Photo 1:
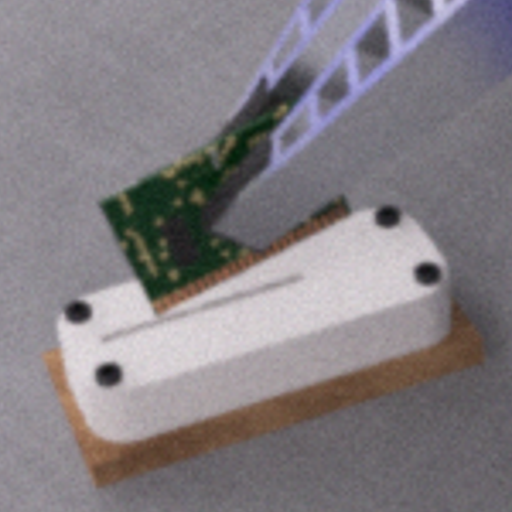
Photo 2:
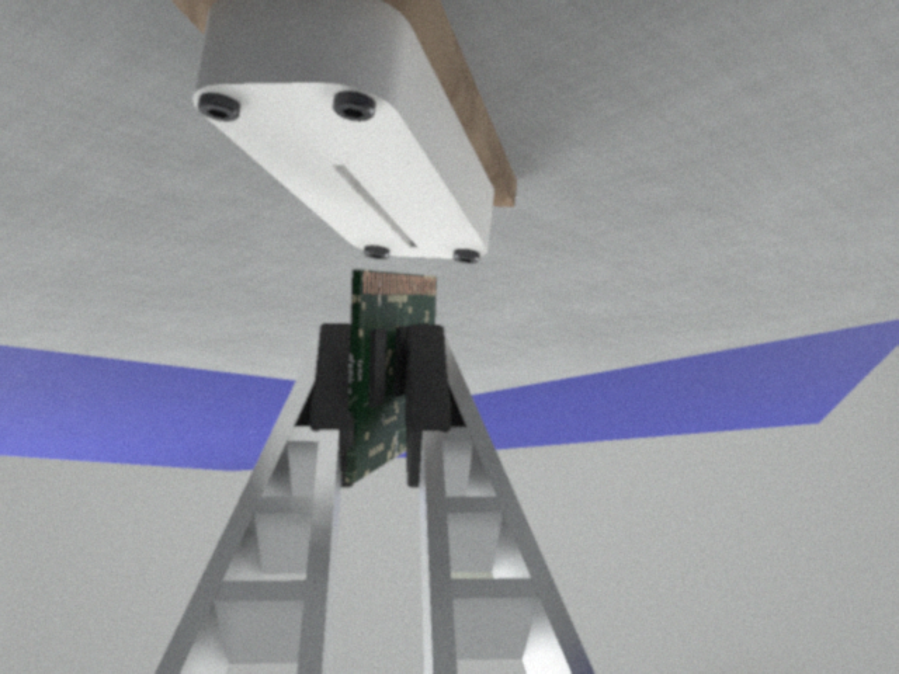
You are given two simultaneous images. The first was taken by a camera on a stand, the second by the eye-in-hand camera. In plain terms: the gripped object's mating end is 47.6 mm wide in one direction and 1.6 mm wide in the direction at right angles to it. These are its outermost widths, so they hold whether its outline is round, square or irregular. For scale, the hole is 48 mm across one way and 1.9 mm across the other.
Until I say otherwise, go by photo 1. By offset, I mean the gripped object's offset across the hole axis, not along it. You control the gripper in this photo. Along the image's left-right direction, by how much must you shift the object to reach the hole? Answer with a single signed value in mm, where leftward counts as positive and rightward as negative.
+12 mm
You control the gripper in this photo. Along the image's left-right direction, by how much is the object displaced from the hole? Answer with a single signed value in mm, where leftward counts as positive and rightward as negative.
-12 mm
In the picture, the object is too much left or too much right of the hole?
Too much right
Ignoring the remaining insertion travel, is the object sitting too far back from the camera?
No.
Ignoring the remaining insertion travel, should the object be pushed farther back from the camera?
Yes.
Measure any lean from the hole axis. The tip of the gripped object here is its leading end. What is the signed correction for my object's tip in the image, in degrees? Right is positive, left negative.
-14°
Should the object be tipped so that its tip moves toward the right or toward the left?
Its tip should move toward the left.
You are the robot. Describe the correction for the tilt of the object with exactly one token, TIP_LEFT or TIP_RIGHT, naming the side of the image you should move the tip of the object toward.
TIP_LEFT
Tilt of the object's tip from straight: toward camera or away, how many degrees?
Away, 5°
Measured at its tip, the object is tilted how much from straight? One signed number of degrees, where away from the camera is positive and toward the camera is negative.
+5°
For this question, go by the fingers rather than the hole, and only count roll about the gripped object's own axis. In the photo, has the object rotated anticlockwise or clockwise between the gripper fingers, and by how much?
It has rotated 19° anticlockwise between the fingers.
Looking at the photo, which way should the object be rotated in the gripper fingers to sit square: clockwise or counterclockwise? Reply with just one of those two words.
clockwise
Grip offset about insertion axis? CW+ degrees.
-19°
